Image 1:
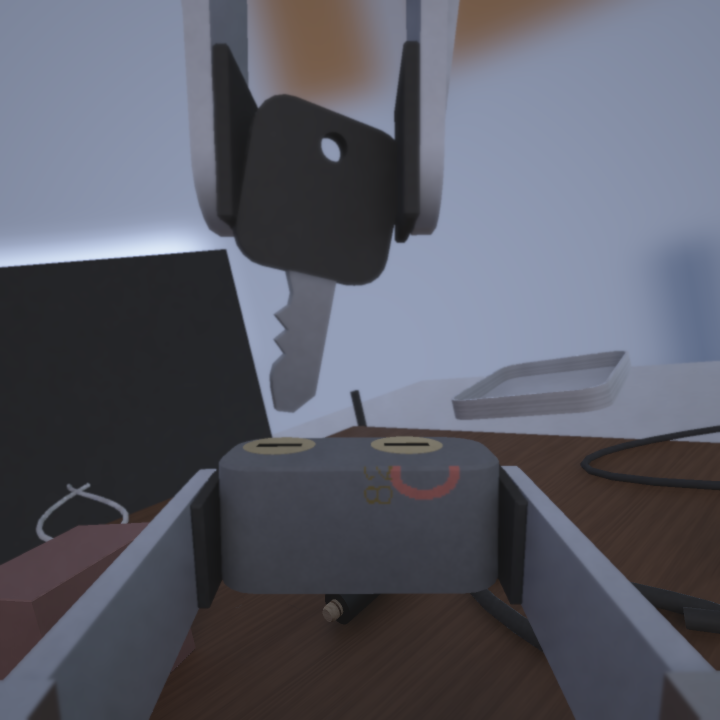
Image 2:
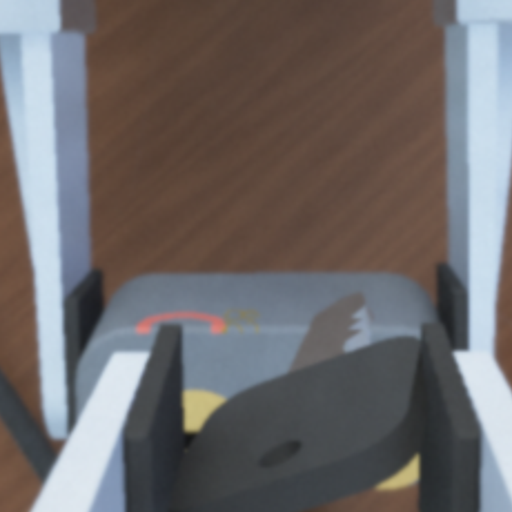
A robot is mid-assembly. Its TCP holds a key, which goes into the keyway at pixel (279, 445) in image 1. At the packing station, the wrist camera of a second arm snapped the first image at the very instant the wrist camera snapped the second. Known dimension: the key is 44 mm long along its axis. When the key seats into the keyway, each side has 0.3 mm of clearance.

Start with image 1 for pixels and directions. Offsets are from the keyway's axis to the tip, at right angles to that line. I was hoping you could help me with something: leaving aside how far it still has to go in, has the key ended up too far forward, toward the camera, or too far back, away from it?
forward
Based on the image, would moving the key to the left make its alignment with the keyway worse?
No
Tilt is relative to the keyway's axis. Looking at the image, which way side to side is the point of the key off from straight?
Left
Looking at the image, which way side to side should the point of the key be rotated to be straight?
Right
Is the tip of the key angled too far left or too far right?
Too far left
